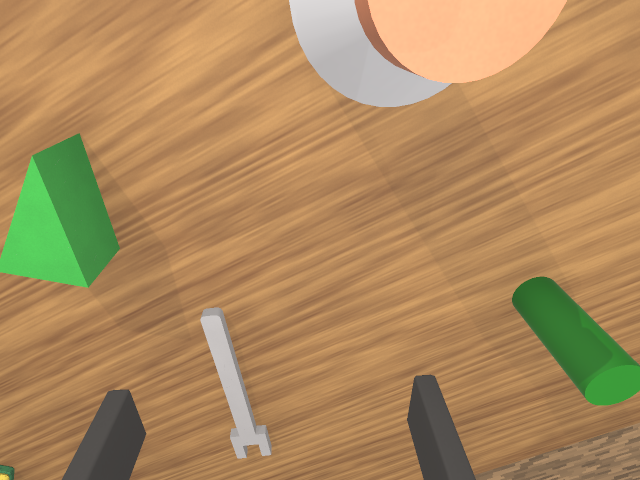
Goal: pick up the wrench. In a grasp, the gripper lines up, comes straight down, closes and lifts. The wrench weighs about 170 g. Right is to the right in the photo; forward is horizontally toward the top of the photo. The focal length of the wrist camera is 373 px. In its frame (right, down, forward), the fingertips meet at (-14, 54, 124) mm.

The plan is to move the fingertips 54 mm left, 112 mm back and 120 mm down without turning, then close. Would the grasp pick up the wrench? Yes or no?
Yes

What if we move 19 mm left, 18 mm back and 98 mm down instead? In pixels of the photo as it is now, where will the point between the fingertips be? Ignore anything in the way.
(254, 277)

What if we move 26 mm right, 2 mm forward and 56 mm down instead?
(339, 292)

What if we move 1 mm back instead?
(277, 405)

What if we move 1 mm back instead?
(276, 404)

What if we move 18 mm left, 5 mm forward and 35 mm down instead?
(235, 322)

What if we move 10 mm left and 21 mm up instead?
(238, 470)

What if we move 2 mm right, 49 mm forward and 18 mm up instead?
(267, 328)

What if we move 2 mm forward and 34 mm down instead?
(280, 328)
